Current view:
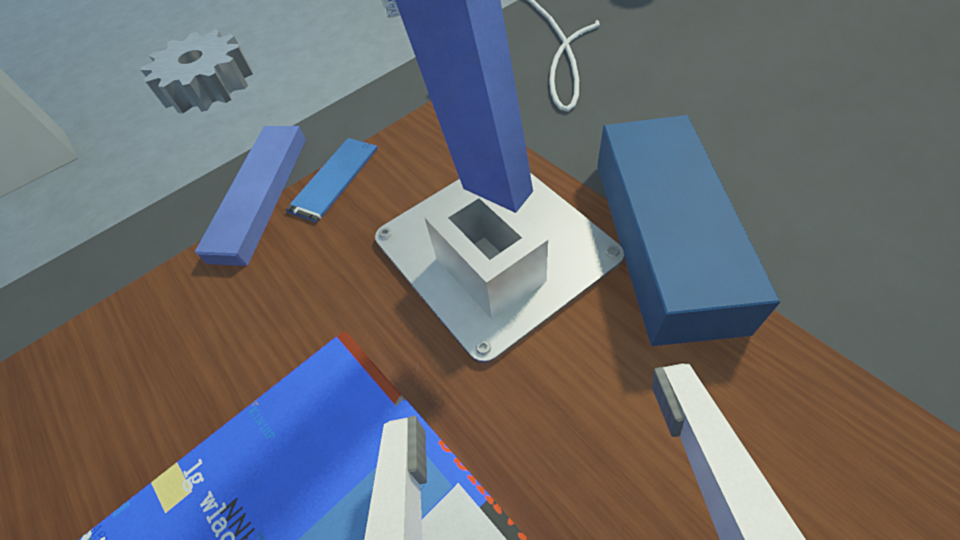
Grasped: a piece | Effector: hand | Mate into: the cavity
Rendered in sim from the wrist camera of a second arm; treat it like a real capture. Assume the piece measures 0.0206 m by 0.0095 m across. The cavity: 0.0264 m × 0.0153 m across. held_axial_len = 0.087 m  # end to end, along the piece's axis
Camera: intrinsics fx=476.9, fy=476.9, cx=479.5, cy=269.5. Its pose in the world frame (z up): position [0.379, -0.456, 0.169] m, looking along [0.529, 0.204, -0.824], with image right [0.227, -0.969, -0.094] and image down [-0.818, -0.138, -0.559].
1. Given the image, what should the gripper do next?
Swing the piece's upper end 6.7° right and 2.3° away from the camera, pivoting on its tip. Twist it 15.2° clockwise, as seen from its upper end. Shift the piece 6 mm left and 9 mm away from the camera. Then push it straight in.

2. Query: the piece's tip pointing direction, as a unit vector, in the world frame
[0.07, -0.10, -0.99]

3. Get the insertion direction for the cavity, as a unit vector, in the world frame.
[0.00, 0.00, -1.00]

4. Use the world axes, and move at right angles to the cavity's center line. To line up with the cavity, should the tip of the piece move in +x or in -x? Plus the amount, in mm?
+x, 7 mm

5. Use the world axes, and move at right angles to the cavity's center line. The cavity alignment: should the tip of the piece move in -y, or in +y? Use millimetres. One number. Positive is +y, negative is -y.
9
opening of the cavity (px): [484, 227]
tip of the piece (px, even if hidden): [498, 192]
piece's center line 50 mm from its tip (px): [459, 48]
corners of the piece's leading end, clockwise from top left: [481, 173], [529, 194], [515, 212], [467, 189]
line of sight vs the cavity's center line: 39.5°
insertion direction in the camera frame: [0.09, 0.56, 0.82]
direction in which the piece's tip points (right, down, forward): [0.21, 0.51, 0.84]
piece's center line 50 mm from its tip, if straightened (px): [484, 39]
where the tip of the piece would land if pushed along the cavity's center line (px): [502, 245]
